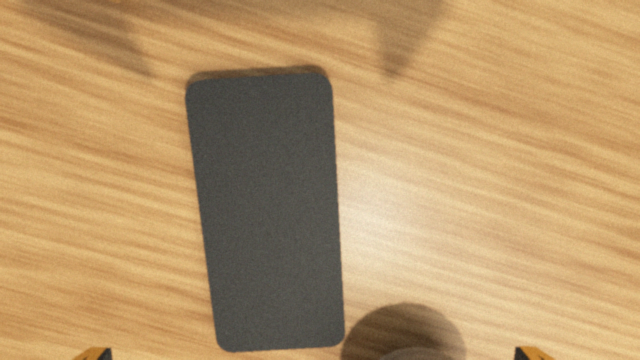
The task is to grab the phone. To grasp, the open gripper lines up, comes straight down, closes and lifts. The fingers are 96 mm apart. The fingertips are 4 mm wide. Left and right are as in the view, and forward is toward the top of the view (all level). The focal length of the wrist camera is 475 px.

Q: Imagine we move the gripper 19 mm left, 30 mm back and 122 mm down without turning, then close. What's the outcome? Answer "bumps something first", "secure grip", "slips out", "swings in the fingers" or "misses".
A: misses

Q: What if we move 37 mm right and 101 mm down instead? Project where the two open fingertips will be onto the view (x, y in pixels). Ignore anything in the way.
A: [288, 215] and [504, 216]

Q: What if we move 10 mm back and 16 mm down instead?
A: [140, 350] and [486, 350]
